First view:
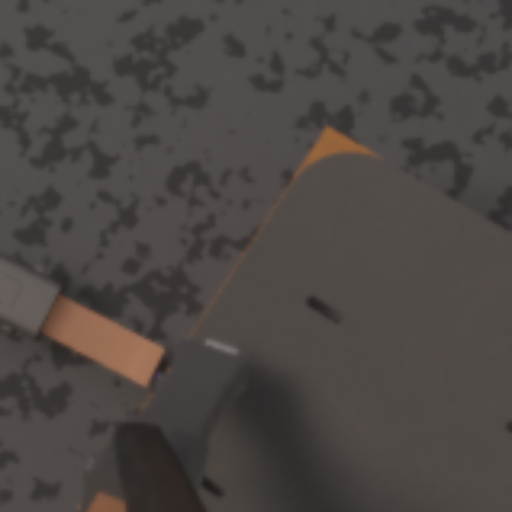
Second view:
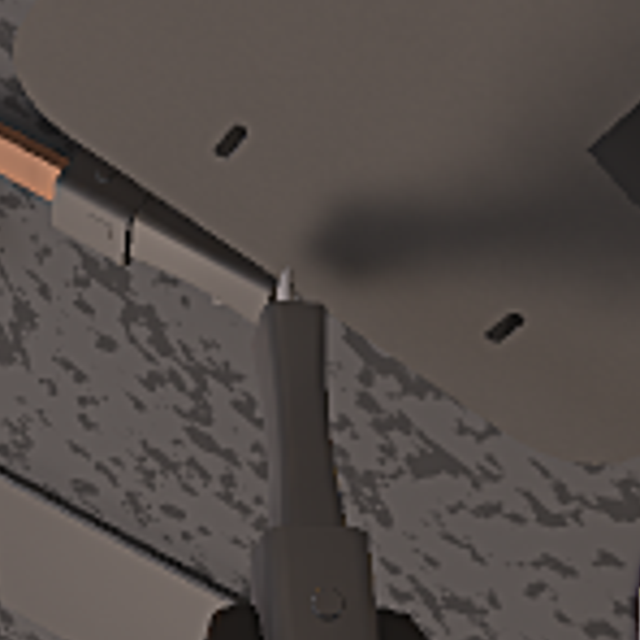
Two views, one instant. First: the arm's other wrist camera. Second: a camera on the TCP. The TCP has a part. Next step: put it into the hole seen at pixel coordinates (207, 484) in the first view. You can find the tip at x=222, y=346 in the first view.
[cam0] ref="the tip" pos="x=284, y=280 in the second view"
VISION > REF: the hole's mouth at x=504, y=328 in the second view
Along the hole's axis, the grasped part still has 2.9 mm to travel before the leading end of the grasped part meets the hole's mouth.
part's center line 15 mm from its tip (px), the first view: x=187, y=407
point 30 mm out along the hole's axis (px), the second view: x=376, y=607
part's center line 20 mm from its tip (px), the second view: x=302, y=491
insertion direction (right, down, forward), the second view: [0.50, -0.66, 0.56]
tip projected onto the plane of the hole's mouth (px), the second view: x=296, y=257
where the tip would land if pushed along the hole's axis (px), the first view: x=224, y=344
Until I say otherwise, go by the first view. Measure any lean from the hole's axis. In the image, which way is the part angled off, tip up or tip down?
Tip up
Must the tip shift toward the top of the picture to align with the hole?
no
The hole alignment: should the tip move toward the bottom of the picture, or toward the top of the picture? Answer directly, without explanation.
down
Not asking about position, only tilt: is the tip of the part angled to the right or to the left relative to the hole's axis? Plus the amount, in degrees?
13 deg right
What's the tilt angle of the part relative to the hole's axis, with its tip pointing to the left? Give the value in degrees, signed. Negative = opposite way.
-13
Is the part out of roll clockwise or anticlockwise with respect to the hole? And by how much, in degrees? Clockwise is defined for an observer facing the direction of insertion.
17 deg anticlockwise
